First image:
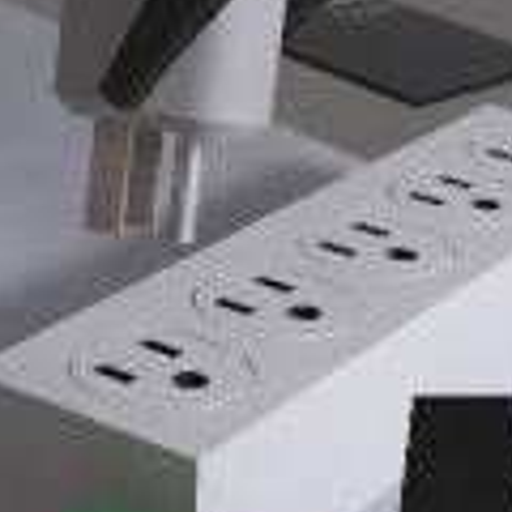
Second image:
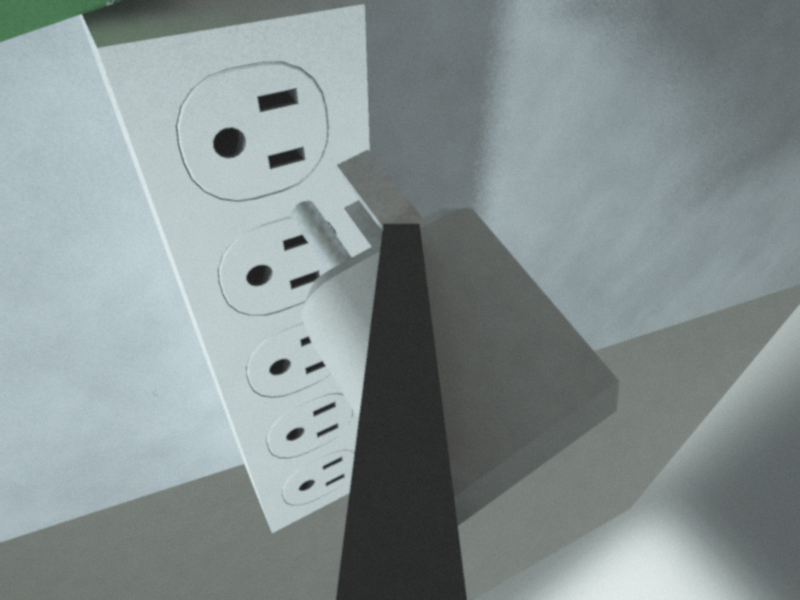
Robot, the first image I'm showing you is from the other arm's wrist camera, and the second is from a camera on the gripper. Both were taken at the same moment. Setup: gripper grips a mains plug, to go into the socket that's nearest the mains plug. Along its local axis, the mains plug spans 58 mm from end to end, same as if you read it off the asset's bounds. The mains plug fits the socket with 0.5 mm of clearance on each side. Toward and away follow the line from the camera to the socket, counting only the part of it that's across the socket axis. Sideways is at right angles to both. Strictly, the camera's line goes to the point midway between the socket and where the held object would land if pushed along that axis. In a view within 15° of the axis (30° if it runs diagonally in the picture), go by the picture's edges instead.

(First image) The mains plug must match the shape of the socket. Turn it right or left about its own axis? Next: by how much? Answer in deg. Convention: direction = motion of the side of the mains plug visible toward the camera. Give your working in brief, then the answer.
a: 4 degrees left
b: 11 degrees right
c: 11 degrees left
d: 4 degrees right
Across its tip, its midline runs from (103, 227) to (192, 245)
Matched to the socket, that would run from (108, 227) to (187, 246)
So it's rolled about 11° right
So: c
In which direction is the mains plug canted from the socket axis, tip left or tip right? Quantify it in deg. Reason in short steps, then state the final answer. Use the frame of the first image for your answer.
Tip at (147, 236)
20 mm back along its center line: (161, 116)
If it were straight, that would be at (149, 122)
The difference has a component of 12.6 px right
At about 6.22 px/mm, that's 12.6 / 6.22 = 2.0 mm
Its tail end leans asin(2.0 / 20) = 6° that way, so its tip points left
So: Left, 6 degrees
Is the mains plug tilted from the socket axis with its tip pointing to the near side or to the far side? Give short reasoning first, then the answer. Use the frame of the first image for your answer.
If it were straight, the mains plug would be seen about 67° from end-on
It's seen about 83° from end-on
Its tail end leans 83 - 67 = 16° to the far side, so its tip points to the near side
So: Near side
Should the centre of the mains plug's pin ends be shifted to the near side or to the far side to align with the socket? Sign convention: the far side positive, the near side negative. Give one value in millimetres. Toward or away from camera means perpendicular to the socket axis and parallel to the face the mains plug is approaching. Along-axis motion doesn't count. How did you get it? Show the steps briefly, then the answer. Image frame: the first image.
The first image: tip at (147, 236), socket at (162, 369)
The second image: tip at (330, 193), socket at (258, 136)
Let g be the gap along the axis, d the offset away from the first image's camera, and s the offset to the right in the first image
s ≈ -2.8 mm
In the first image it looks 22.1 mm out along the axis: 0.89 g + 0.46 d = 22.1
In the second image it looks 15.2 mm out along the axis: 0.51 g + 0.84 d + 0.17 s = 15.2
Solving: g = 22.1 mm, d = 5.2 mm
So: -5.2
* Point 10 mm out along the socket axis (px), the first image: (163, 316)
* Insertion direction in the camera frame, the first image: [-0.10, 0.85, 0.52]
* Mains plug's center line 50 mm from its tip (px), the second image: (498, 426)
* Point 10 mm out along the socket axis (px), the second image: (276, 158)
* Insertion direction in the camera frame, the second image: [-0.50, -0.60, 0.62]
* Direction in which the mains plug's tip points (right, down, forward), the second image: [-0.54, -0.75, 0.37]
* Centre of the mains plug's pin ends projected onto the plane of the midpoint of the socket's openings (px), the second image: (285, 140)
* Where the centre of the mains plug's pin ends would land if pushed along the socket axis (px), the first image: (145, 355)
